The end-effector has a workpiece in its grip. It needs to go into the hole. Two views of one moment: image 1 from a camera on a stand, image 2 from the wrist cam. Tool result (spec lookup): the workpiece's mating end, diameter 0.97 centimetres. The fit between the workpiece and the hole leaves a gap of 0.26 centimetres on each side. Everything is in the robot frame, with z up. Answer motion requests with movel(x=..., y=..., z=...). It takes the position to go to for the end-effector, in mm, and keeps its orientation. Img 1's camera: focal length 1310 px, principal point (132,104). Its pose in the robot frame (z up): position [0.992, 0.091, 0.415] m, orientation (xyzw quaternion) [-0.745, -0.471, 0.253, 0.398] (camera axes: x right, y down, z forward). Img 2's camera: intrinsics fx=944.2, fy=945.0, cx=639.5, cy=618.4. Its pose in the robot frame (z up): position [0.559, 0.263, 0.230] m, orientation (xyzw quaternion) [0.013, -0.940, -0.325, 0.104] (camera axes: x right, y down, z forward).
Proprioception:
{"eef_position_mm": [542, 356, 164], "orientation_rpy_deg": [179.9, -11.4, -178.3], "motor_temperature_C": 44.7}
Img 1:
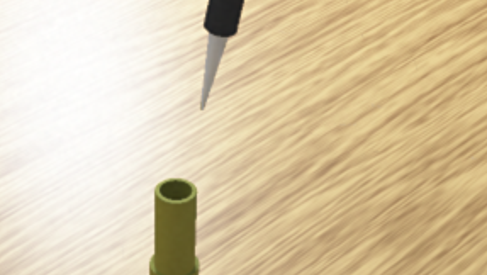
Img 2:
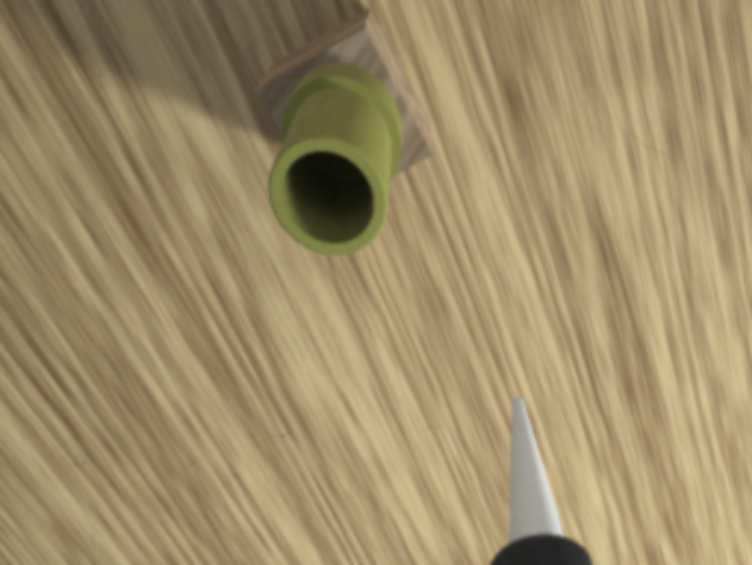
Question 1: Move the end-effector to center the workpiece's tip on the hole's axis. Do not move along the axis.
movel(x=573, y=327, z=164)
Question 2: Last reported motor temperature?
44.7 C
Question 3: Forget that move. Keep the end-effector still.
movel(x=542, y=356, z=164)
